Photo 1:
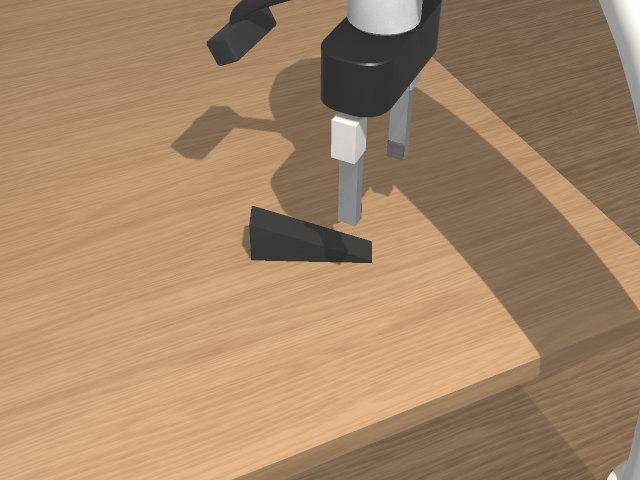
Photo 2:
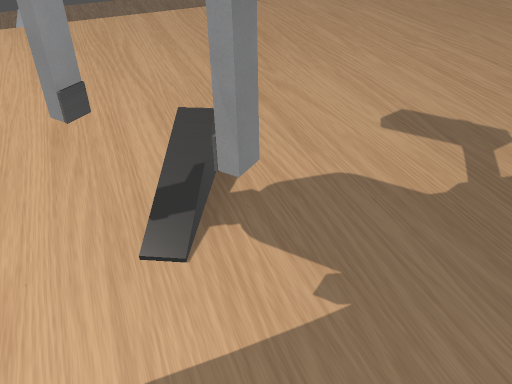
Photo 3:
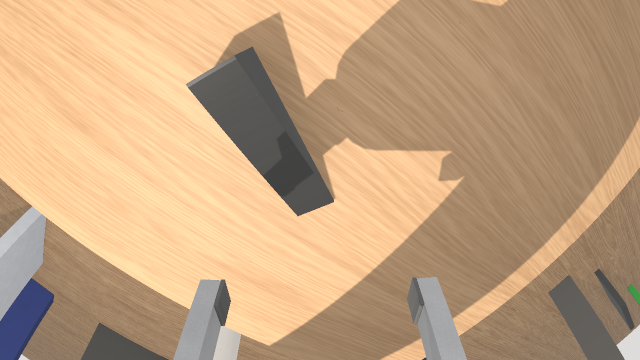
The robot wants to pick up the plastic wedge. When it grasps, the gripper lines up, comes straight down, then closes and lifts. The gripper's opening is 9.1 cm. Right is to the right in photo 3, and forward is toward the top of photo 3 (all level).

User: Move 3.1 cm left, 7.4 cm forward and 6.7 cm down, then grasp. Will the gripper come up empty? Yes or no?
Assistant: No

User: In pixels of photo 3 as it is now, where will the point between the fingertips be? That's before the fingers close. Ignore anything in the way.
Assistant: [261, 103]
